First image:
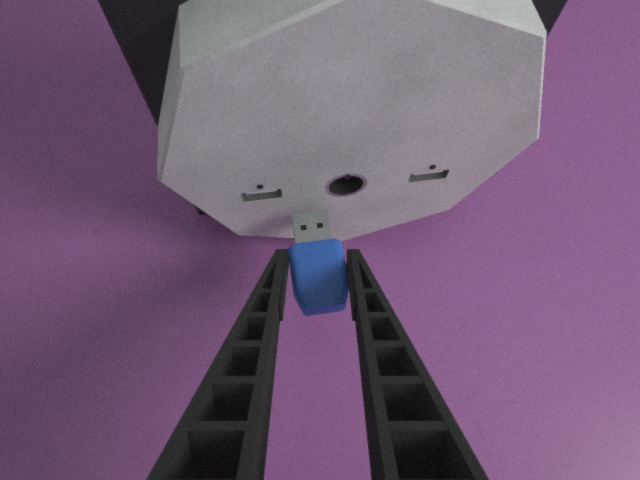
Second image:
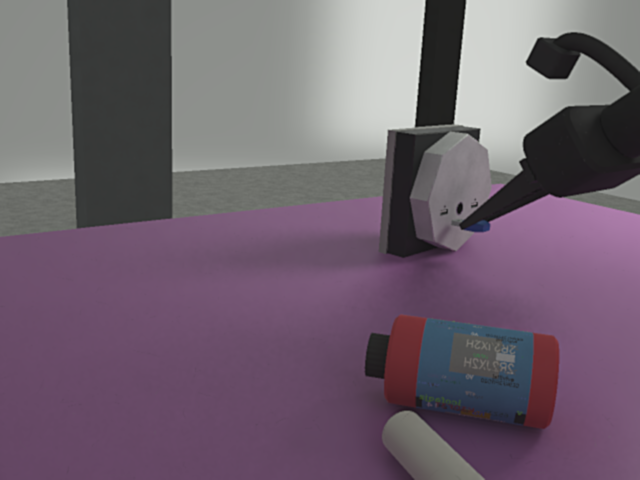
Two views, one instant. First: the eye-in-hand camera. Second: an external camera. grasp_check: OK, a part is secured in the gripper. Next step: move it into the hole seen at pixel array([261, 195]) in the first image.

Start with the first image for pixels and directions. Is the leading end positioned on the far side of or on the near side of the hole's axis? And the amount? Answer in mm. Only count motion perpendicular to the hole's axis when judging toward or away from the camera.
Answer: Far side, 10.5 mm
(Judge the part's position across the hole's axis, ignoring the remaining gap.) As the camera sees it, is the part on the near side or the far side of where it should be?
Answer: the far side
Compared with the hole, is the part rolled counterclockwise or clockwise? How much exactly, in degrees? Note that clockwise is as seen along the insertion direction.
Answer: 0 degrees
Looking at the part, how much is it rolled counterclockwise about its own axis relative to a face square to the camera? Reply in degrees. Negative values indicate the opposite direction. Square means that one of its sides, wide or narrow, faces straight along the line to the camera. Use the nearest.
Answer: -3
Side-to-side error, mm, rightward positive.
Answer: 14.3 mm
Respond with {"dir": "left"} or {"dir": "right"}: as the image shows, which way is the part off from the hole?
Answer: {"dir": "right"}
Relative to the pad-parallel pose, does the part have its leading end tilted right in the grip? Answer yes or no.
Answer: No
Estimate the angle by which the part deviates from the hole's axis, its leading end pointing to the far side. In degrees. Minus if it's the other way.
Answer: 2
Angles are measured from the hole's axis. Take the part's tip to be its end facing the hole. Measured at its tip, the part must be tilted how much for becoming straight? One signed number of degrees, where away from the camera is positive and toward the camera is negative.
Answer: -2°
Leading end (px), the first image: [309, 214]
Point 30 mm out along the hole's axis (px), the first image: [271, 286]
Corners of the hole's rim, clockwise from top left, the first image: [240, 193], [281, 188], [282, 197], [242, 201]
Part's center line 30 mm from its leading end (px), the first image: [323, 300]
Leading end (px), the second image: [454, 221]
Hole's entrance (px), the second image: [444, 212]
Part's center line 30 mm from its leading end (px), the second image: [483, 227]
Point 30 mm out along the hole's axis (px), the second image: [473, 218]
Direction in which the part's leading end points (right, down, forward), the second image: [-0.74, -0.18, 0.65]
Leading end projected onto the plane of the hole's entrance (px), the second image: [451, 221]
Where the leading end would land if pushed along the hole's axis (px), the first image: [308, 206]
